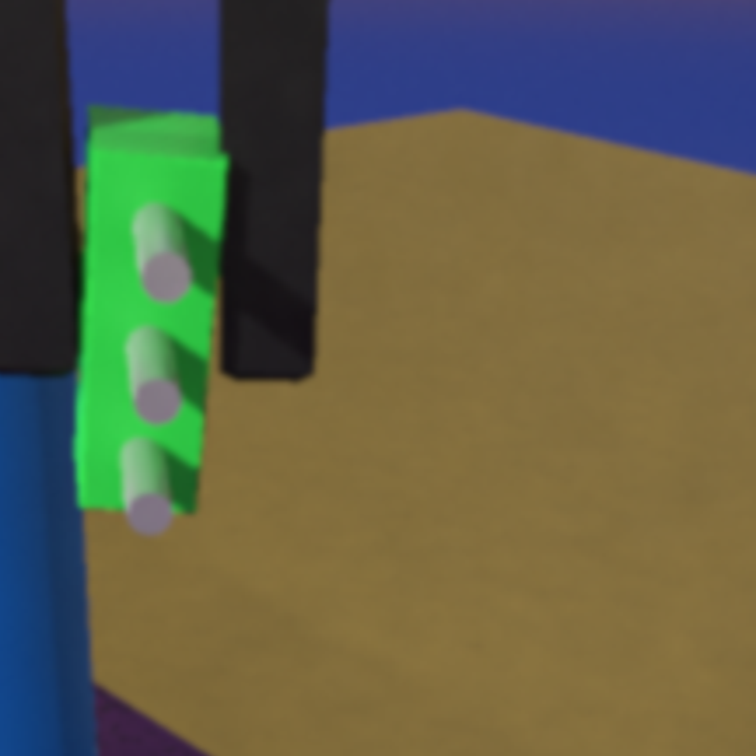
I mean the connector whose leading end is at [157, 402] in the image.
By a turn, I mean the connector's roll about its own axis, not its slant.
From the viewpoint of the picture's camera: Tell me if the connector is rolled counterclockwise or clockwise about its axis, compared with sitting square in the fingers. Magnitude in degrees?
clockwise, 5°

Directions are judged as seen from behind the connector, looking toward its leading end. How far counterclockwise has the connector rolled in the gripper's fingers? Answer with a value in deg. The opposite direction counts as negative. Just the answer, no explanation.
5

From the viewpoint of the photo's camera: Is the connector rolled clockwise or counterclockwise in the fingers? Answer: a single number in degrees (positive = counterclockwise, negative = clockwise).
-5

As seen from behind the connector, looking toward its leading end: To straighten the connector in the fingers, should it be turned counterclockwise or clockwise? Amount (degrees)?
clockwise, 5°
